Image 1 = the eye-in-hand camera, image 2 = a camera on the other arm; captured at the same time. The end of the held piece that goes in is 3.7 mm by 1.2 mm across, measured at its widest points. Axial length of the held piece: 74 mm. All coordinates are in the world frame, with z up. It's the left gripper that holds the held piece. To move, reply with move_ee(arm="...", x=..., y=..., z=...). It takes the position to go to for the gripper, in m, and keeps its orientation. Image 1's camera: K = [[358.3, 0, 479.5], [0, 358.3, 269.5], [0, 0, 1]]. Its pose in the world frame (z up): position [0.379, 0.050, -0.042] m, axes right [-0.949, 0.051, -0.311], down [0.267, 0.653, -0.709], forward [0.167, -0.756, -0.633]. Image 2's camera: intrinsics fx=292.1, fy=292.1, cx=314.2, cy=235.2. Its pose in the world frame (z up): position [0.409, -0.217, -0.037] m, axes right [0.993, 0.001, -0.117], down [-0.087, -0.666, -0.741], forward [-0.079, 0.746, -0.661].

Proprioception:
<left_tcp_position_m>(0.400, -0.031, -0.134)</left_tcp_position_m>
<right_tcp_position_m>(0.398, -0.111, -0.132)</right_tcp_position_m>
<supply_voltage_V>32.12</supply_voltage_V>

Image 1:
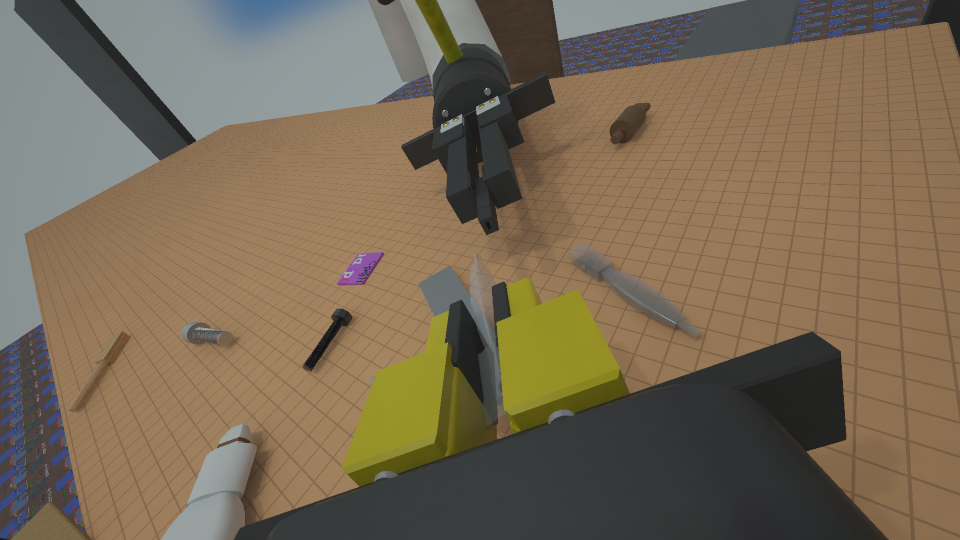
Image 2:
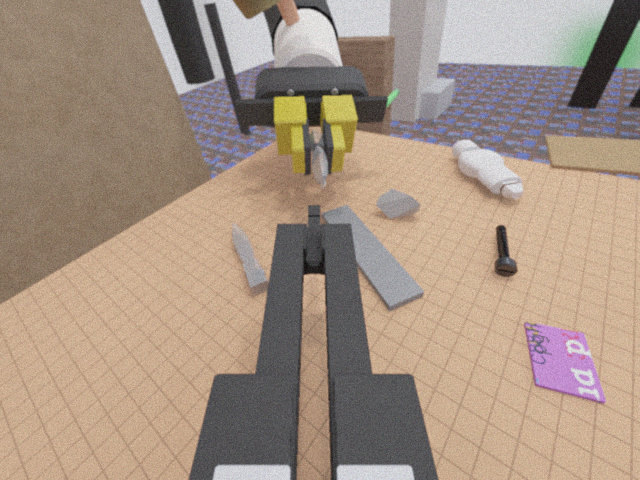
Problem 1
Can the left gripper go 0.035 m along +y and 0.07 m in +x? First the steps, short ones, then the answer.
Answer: Now at (0.400, -0.031, -0.134)
Move by (0.070, 0.035, 0.000)
x: 0.400 + 0.070 = 0.470
y: -0.031 + 0.035 = 0.004
z: -0.134 + 0.000 = -0.134
=> move_ee(arm="left", x=0.470, y=0.004, z=-0.134)
